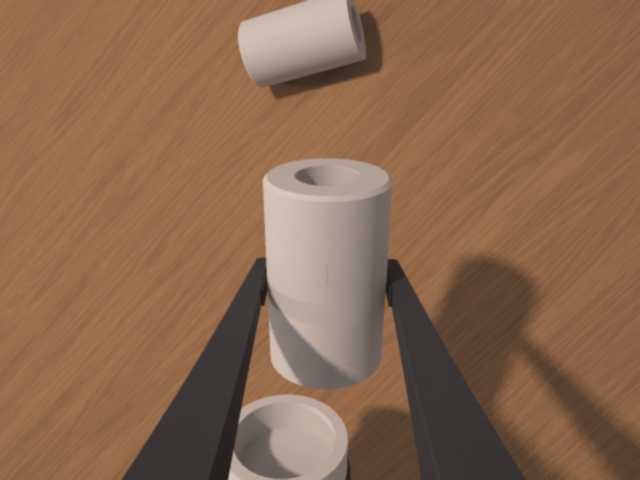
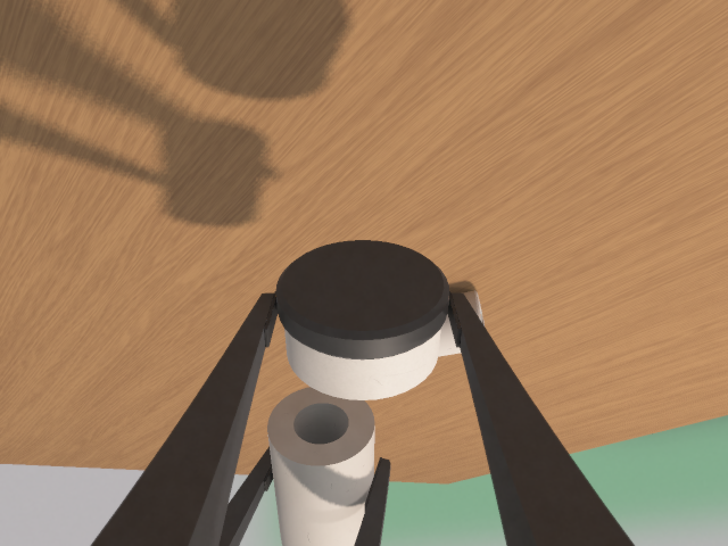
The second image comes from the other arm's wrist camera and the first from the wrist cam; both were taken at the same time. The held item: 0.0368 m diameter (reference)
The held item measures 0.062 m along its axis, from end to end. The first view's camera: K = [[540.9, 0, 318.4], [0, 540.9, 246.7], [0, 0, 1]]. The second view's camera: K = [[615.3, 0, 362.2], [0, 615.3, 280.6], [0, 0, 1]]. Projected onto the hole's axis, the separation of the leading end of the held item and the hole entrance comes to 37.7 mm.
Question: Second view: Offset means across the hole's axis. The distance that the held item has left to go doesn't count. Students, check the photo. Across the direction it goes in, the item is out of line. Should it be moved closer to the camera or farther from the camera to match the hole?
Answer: Closer
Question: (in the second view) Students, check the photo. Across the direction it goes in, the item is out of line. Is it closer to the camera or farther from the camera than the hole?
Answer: Farther
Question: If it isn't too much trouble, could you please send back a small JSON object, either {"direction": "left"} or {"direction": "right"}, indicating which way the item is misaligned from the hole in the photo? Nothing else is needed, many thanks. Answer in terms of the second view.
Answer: {"direction": "left"}
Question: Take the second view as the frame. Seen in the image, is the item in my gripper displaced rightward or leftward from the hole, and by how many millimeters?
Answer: Leftward, 14 mm
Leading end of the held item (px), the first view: (325, 352)
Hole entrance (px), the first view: (284, 437)
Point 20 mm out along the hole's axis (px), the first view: (282, 393)
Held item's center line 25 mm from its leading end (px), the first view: (326, 287)
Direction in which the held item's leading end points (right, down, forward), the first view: [0.00, 0.90, 0.43]
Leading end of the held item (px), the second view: (321, 422)
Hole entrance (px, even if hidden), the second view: (362, 346)
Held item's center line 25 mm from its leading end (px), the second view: (323, 470)
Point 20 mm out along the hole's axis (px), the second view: (362, 393)
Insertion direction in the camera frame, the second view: [0.00, -0.83, -0.56]
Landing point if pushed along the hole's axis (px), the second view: (316, 337)
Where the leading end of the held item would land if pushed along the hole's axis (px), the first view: (325, 437)
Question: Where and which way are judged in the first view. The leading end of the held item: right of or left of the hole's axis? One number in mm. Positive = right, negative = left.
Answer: 15
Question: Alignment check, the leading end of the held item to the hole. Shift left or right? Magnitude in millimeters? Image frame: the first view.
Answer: 15 mm left
